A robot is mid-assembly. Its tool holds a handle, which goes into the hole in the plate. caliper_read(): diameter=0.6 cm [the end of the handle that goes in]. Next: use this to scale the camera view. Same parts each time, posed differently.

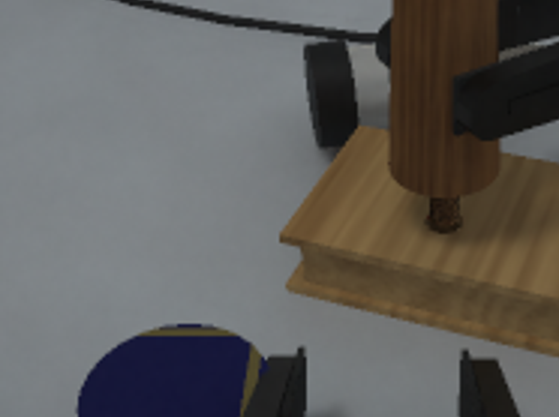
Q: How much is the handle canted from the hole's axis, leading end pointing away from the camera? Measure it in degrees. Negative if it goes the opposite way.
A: 0
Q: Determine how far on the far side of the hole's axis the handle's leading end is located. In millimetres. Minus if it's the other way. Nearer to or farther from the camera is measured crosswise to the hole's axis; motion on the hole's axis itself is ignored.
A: 0.0
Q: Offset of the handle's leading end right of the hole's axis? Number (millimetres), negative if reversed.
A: 0.0
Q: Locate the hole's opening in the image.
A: (444, 221)
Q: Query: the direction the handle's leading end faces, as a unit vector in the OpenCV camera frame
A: [0.03, 0.77, 0.64]
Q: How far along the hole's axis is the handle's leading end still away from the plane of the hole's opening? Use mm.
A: 1.0 mm

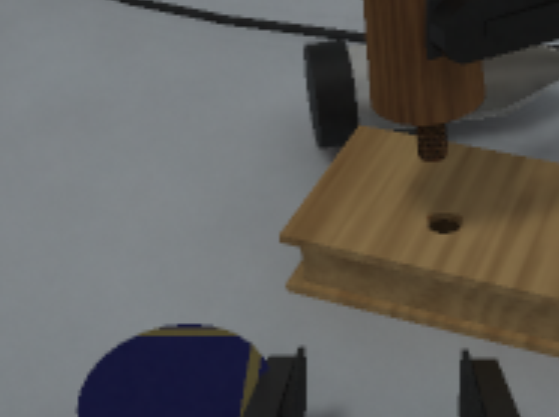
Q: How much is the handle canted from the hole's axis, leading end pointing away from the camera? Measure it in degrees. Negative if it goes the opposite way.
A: -2
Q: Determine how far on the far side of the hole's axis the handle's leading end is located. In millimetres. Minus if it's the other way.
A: +2.5
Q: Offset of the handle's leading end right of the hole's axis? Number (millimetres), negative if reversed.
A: -2.1
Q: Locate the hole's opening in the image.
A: (444, 221)
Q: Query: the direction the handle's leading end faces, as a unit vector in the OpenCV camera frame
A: [0.10, 0.79, 0.61]
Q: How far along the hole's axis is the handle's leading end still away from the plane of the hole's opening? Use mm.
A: 14.7 mm

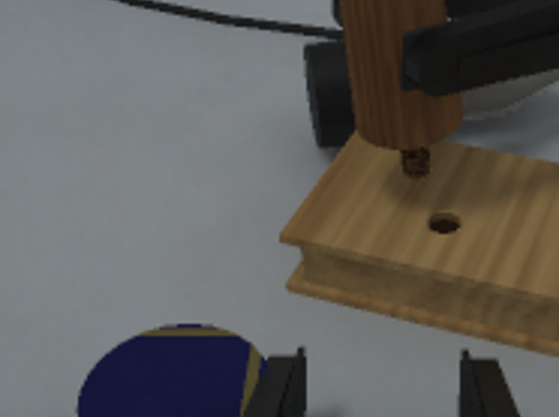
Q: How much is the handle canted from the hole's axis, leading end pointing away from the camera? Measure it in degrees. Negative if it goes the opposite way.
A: +2
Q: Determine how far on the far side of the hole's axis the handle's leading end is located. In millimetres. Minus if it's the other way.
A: +10.3
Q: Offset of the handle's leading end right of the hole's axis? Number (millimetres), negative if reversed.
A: -5.5
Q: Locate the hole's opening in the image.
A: (444, 221)
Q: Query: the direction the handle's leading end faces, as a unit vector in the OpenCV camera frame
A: [0.13, 0.75, 0.65]
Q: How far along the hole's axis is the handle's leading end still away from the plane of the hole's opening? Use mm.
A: 5.5 mm

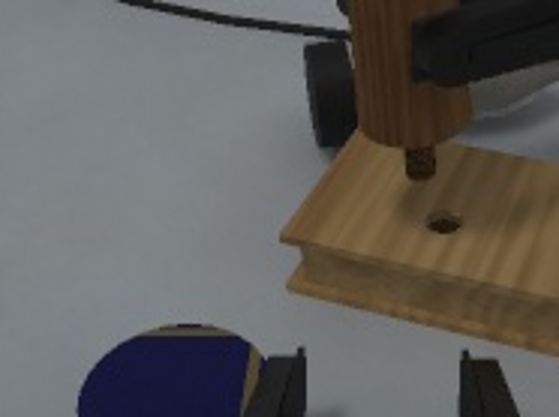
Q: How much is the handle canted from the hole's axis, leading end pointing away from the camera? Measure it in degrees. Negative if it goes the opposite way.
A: 0
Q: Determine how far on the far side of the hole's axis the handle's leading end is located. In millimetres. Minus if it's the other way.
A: +0.4
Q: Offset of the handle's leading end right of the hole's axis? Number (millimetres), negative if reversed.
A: -4.5
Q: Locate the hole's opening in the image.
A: (444, 221)
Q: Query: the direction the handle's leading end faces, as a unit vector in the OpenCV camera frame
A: [0.11, 0.77, 0.63]
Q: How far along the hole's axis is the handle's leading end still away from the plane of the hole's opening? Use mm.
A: 11.8 mm

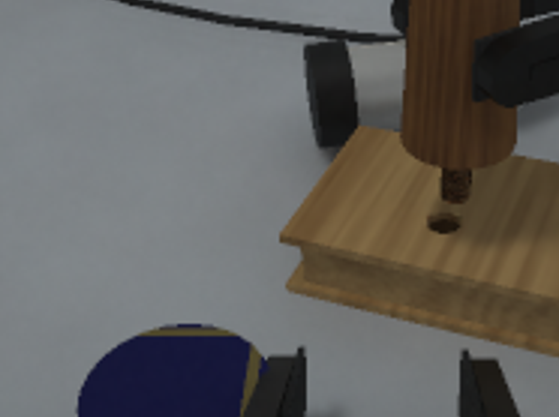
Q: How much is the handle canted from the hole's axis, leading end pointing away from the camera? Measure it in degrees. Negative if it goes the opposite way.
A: -2
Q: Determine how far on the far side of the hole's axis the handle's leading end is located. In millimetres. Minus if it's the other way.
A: -2.9
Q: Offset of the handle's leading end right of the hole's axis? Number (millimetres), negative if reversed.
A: +2.2
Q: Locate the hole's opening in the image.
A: (444, 221)
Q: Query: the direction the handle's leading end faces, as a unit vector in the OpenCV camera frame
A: [0.00, 0.79, 0.61]
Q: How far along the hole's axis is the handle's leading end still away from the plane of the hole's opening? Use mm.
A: 8.8 mm

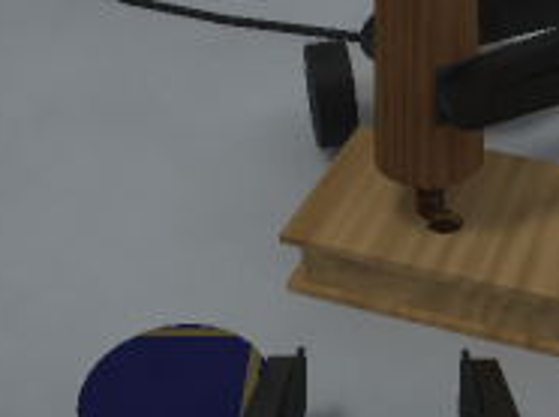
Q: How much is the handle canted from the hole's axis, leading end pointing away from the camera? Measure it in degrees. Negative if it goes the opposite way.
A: -2
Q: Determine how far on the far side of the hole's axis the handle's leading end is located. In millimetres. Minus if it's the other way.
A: +3.2
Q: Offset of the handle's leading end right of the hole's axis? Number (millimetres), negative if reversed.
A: -2.9
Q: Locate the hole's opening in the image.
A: (444, 221)
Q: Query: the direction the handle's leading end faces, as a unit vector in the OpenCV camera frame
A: [0.04, 0.79, 0.62]
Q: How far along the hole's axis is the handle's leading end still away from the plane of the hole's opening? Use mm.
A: 0.2 mm

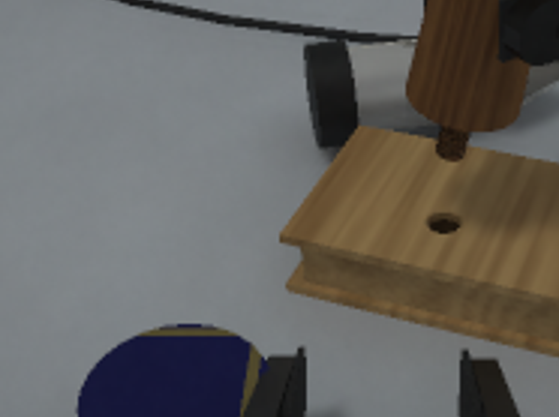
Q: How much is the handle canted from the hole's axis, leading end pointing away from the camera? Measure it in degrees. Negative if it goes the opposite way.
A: +3
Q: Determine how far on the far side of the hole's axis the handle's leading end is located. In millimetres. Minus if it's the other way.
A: +0.8
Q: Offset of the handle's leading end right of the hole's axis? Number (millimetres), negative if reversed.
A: +1.1
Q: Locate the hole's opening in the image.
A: (444, 221)
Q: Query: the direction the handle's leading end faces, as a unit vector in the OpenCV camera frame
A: [-0.15, 0.72, 0.68]
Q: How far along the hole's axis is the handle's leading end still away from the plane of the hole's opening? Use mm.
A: 16.5 mm

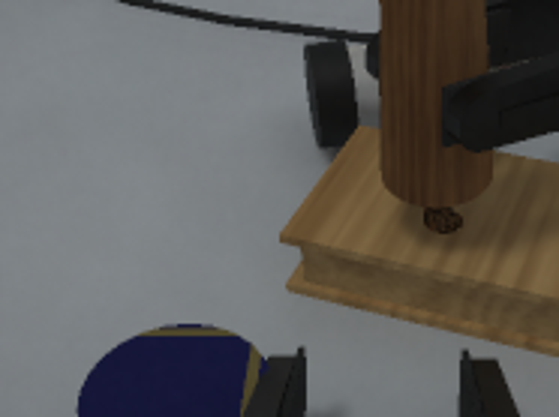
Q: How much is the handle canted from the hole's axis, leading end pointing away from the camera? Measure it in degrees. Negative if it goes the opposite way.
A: +3
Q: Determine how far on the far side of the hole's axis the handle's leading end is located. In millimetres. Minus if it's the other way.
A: -0.7
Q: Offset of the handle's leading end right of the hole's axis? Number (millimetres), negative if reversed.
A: -1.2
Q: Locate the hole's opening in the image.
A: (444, 221)
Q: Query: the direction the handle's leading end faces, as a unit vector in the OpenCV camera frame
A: [0.05, 0.74, 0.68]
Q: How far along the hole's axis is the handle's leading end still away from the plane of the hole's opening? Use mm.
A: 0.3 mm
